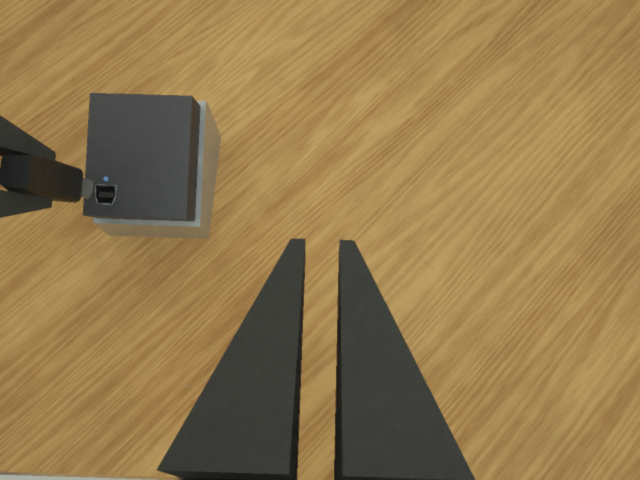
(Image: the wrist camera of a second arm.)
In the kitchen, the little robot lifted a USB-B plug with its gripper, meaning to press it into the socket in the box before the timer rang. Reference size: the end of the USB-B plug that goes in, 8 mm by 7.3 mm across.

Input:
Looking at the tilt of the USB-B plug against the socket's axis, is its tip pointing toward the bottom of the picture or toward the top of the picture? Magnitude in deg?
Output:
1° up

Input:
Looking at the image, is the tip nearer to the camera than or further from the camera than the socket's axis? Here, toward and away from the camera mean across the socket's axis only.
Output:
further

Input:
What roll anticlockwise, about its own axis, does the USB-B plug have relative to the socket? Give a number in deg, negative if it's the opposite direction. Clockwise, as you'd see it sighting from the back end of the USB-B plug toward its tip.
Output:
-2

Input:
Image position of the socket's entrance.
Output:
[105, 194]

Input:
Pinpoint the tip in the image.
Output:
[83, 189]

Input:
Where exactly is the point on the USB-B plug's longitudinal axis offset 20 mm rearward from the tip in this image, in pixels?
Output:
[54, 181]

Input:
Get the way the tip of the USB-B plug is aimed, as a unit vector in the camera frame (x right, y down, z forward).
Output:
[0.02, 0.03, 1.00]

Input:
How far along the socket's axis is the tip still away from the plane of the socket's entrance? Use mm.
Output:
9 mm

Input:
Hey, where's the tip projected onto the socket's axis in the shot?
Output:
[95, 191]

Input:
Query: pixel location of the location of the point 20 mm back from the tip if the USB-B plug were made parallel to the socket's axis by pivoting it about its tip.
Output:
[54, 180]
